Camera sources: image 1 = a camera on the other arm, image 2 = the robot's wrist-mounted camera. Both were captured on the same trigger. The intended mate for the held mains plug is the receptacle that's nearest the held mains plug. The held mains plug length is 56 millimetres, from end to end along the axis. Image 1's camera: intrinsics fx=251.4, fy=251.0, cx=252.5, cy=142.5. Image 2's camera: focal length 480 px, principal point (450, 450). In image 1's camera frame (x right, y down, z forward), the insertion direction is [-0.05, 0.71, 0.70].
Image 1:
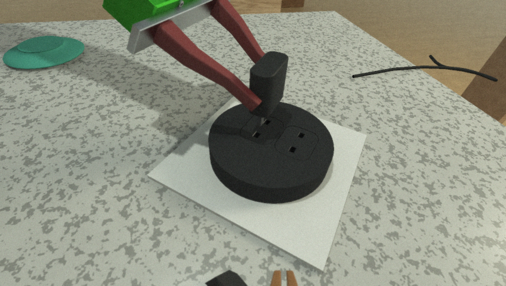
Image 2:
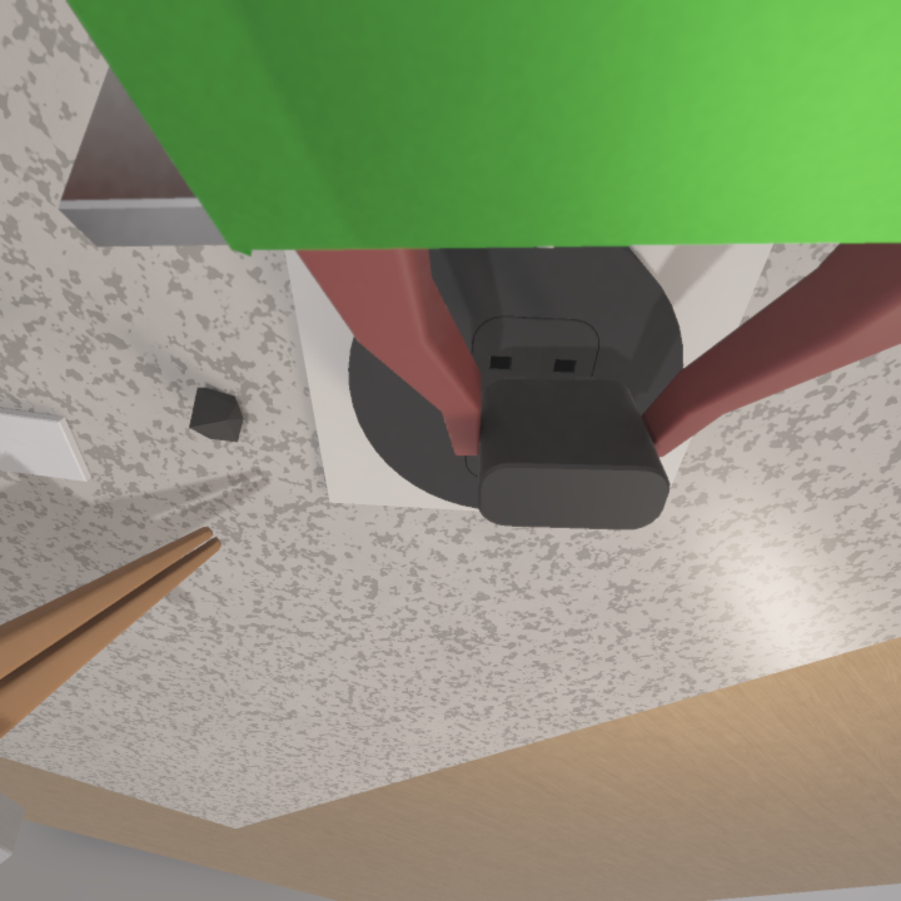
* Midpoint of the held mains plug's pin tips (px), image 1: (265, 117)
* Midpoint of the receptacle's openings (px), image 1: (262, 128)
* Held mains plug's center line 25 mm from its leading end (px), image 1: (267, 95)
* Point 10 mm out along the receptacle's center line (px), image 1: (262, 120)
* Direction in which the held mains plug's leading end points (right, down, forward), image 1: [-0.04, 0.71, 0.71]
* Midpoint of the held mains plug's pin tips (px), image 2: (548, 381)
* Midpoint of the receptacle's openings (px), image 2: (532, 364)
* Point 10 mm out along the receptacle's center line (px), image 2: (534, 379)
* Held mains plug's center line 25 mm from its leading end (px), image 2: (556, 424)
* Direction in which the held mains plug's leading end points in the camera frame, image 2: [0.07, -0.61, 0.79]
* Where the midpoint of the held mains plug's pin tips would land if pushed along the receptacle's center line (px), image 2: (545, 365)
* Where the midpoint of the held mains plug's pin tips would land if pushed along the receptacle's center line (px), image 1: (264, 125)
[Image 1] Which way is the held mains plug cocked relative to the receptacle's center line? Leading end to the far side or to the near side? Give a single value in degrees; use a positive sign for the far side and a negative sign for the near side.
1
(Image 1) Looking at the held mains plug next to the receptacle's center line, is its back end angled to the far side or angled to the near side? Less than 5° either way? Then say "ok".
ok
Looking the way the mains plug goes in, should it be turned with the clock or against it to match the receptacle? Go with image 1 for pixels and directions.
With it
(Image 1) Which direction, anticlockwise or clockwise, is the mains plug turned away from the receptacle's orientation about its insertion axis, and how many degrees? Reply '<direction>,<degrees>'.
anticlockwise,3
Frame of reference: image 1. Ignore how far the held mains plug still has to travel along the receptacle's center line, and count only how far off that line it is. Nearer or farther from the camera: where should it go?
nearer
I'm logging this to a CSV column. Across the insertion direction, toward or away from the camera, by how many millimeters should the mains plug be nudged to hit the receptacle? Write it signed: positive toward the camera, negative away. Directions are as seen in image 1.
4.1
